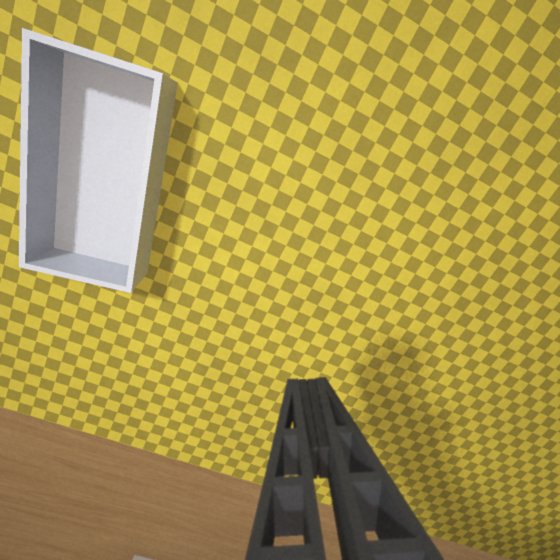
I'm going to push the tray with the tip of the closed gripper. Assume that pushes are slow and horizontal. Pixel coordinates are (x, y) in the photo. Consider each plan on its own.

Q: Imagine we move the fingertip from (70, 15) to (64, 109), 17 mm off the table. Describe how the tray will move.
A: It slides, and turns counterclockwise by about 15° (seen from above).

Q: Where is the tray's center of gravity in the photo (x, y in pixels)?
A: (100, 174)

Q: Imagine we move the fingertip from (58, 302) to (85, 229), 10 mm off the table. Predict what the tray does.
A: It slides along with almost no turn.

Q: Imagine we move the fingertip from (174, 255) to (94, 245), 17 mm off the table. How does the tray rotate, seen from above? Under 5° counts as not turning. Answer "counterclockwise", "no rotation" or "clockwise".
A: clockwise

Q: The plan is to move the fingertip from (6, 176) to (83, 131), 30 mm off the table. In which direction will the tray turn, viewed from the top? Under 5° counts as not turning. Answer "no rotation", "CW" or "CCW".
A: CW

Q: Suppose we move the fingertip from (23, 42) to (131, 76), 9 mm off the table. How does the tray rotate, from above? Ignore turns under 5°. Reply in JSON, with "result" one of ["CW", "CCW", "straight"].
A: {"result": "CW"}

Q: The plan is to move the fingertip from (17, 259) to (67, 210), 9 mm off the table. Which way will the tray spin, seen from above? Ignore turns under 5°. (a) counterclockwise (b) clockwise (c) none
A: a

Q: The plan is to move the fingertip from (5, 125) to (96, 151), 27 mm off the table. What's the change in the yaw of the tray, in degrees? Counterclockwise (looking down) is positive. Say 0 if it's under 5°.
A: -24
